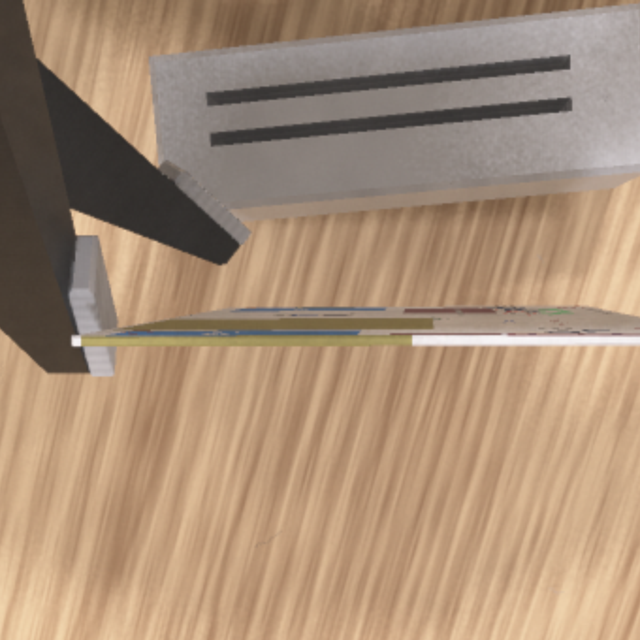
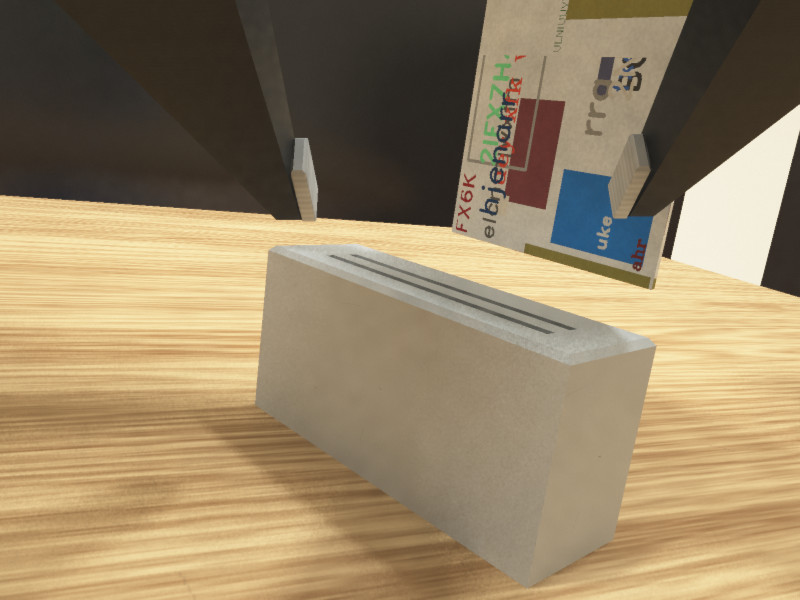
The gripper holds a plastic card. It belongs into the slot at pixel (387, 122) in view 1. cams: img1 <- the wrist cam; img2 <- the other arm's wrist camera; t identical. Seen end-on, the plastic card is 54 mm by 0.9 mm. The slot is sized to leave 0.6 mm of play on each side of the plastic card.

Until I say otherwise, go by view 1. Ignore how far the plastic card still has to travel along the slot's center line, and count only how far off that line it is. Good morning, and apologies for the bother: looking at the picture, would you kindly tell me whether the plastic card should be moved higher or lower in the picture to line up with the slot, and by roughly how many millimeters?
Higher, by 28.1 mm
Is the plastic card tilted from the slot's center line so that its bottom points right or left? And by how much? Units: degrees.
0 degrees
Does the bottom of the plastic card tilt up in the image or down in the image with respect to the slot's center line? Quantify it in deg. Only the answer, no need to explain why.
0 degrees
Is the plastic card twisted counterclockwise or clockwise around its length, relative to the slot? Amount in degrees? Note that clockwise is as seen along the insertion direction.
clockwise, 4 degrees
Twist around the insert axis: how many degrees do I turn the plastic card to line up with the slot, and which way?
4°, counterclockwise
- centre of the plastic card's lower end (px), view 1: (404, 309)
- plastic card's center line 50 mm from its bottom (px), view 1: (396, 322)
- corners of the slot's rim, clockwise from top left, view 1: (211, 132), (569, 97), (569, 111), (212, 146)
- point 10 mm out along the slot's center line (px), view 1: (385, 113)
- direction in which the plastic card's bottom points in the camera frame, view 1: [0.12, -0.19, 0.97]
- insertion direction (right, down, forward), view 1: [0.11, -0.18, 0.98]
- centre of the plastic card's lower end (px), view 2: (539, 257)
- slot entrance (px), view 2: (447, 286)
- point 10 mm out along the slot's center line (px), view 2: (455, 232)
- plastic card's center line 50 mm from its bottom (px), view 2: (586, 4)
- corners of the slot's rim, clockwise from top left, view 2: (350, 255), (357, 254), (575, 328), (568, 329)
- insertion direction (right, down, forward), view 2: [-0.13, 0.96, 0.23]
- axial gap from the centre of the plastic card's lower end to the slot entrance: 4.5 mm
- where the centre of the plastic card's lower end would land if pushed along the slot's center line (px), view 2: (535, 278)
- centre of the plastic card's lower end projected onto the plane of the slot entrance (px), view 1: (404, 308)
